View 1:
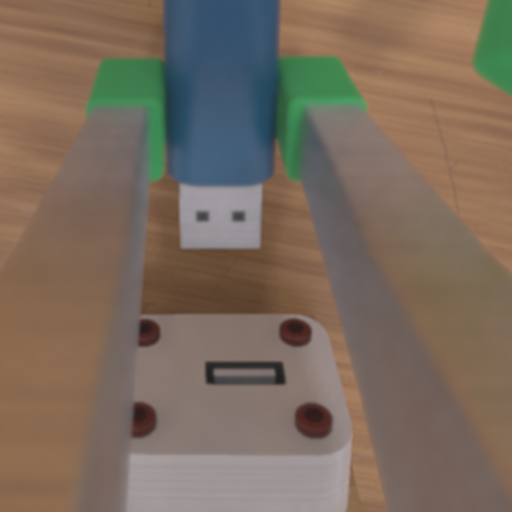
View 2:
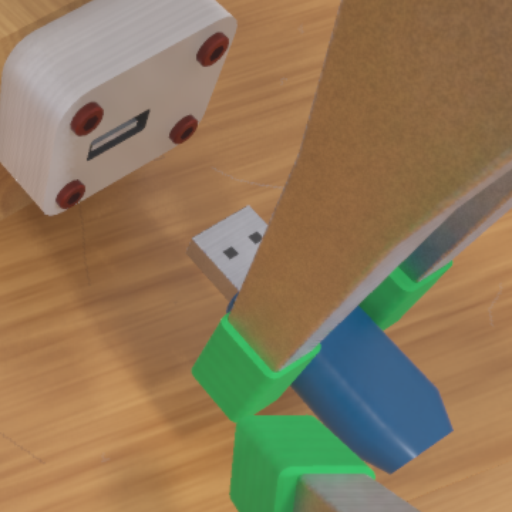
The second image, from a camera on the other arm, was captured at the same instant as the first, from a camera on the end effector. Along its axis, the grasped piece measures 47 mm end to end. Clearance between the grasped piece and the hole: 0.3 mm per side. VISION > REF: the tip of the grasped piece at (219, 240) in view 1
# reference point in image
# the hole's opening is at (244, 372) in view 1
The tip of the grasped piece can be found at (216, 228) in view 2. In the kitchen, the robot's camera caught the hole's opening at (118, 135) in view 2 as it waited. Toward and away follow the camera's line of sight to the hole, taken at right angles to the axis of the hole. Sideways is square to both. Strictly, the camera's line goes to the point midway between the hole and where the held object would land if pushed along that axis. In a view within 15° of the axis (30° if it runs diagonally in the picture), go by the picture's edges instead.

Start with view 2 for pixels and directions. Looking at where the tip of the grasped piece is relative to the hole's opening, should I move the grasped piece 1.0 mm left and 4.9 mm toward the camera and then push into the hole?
Yes. It's already straight, so go ahead.
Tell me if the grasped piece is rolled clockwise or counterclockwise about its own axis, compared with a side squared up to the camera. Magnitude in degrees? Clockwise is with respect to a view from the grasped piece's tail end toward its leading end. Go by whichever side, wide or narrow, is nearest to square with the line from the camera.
clockwise, 34.9°
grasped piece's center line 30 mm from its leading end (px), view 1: (221, 55)
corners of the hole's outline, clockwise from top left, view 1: (204, 360), (283, 360), (287, 385), (205, 384)
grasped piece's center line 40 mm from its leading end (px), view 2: (388, 416)
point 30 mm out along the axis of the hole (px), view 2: (237, 260)
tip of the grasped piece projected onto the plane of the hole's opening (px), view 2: (131, 139)
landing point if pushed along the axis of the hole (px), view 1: (220, 357)
